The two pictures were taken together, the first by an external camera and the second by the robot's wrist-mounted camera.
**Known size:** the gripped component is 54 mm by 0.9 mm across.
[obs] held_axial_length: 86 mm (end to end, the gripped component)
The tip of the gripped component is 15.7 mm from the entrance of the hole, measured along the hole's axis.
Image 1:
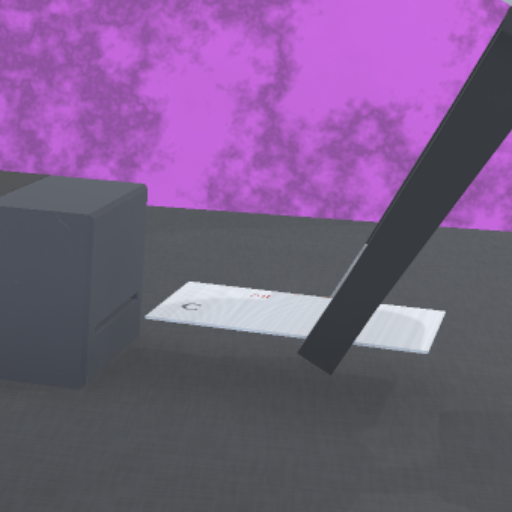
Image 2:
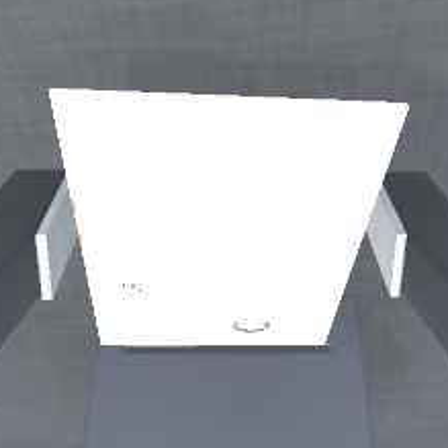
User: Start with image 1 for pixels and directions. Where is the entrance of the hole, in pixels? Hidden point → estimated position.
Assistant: [117, 312]

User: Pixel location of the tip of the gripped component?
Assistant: [167, 299]

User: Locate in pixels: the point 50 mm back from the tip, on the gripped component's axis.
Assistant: [320, 317]

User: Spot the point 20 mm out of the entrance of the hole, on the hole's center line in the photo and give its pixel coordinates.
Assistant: [177, 319]

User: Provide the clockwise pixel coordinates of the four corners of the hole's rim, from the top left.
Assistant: [95, 328], [137, 293], [137, 299], [95, 334]

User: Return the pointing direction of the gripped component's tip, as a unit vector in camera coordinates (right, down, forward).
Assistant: [-0.94, -0.11, 0.32]

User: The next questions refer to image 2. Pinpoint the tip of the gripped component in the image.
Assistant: [214, 343]

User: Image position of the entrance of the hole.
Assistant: [228, 348]

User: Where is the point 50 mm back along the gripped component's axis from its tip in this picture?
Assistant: [223, 229]

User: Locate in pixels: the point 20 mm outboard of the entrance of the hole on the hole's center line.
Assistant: [229, 313]

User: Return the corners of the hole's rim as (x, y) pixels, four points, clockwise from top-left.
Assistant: [125, 344], [329, 344], [330, 351], [124, 352]

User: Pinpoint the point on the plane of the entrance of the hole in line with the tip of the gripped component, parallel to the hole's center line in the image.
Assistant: [215, 369]

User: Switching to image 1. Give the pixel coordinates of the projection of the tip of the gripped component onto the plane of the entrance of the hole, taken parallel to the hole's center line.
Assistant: [120, 293]

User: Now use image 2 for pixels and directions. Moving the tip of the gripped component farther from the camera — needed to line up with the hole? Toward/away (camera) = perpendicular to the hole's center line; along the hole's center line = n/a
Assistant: Yes

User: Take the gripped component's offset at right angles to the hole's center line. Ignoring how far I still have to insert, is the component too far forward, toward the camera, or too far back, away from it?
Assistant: It's too far forward.

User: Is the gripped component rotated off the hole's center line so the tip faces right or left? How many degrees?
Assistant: Left, 2.4°

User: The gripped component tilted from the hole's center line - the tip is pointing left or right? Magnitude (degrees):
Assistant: Left, 2.4°
